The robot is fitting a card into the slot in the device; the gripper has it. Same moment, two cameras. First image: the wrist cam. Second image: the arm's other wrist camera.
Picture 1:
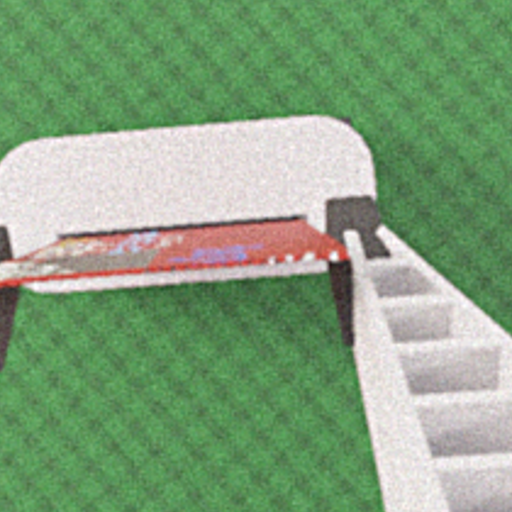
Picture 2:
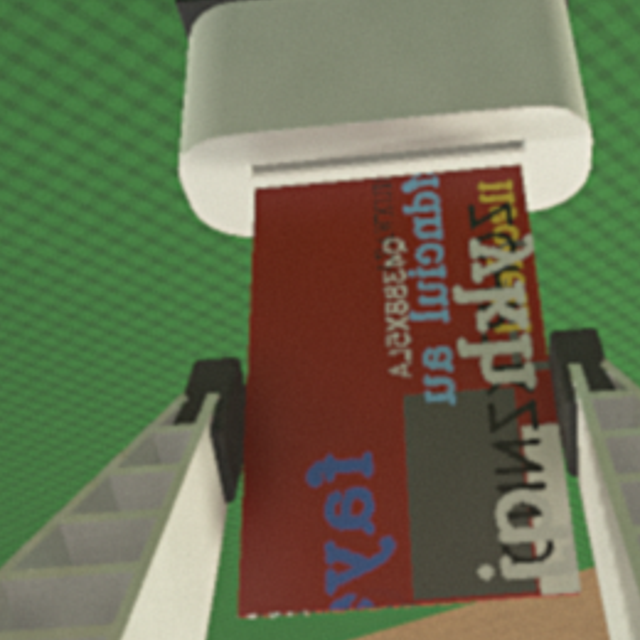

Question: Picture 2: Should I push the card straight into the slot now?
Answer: Yes. It's lined up and straight, so guide it straight in.
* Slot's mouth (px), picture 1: (181, 230)
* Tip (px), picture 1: (180, 232)
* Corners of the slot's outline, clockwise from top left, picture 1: (55, 234), (307, 214), (309, 226), (56, 246)
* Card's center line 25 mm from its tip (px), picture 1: (175, 240)
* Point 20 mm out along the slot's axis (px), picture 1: (176, 236)
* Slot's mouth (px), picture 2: (386, 158)
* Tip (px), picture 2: (387, 176)
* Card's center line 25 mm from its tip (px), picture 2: (392, 280)
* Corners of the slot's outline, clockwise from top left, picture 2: (249, 167), (523, 141), (523, 150), (252, 176)
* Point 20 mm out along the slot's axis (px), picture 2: (391, 238)
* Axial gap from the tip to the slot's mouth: 4.7 mm
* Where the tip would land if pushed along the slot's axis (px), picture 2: (386, 158)
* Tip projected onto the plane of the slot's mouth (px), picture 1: (181, 231)
